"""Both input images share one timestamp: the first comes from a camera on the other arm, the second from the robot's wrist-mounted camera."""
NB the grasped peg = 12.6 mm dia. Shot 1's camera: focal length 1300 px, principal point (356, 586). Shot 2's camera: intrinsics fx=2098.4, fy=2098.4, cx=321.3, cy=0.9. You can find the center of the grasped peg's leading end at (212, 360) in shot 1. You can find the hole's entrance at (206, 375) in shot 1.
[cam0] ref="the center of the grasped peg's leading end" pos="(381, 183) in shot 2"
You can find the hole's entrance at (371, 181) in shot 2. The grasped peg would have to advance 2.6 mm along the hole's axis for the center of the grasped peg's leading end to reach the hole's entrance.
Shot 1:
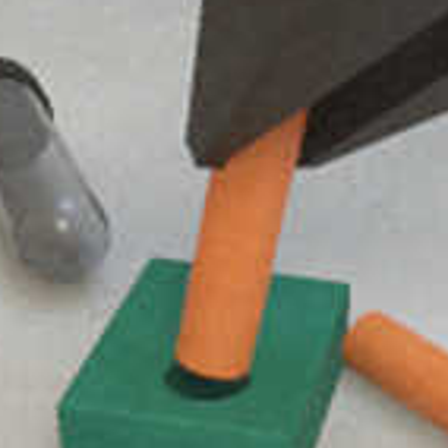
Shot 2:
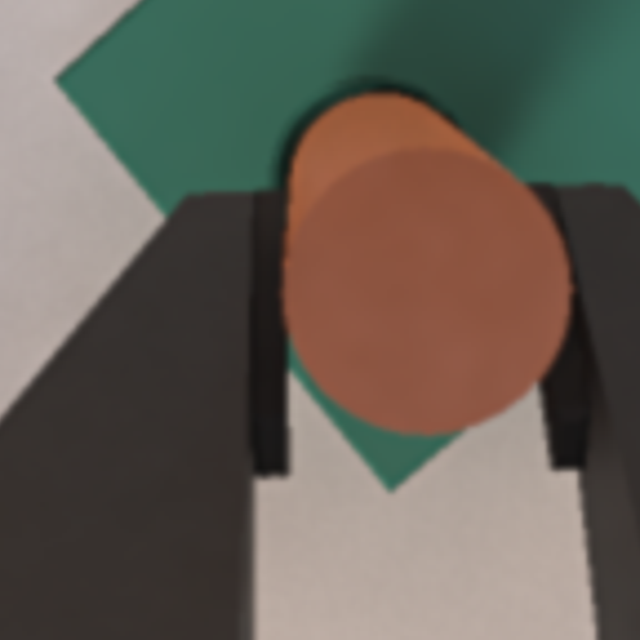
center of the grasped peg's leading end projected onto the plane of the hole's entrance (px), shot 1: (212, 373)
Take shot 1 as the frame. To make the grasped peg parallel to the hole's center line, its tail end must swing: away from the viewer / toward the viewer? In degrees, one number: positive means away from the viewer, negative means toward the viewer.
-7
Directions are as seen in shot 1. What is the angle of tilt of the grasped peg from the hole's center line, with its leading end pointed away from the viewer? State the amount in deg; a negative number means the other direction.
-7
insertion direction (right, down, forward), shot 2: [0.24, 0.02, 0.97]
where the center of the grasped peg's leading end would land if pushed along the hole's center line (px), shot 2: (388, 181)
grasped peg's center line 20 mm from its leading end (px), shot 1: (236, 248)
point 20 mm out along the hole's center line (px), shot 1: (203, 268)
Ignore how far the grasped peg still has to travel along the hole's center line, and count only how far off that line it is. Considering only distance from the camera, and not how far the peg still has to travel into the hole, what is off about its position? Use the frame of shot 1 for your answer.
It is too far from the camera
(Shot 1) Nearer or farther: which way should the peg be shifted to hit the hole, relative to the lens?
Nearer
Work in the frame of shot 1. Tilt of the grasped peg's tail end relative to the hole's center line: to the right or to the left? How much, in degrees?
12 degrees right
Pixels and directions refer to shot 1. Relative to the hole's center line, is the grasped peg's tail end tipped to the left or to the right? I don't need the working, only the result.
right
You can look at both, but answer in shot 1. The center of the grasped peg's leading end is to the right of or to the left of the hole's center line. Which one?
right
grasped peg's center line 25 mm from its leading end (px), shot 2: (396, 219)
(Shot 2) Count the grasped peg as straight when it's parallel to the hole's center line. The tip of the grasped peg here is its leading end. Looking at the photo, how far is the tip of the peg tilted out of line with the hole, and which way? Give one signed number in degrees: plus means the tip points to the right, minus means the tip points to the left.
-14°
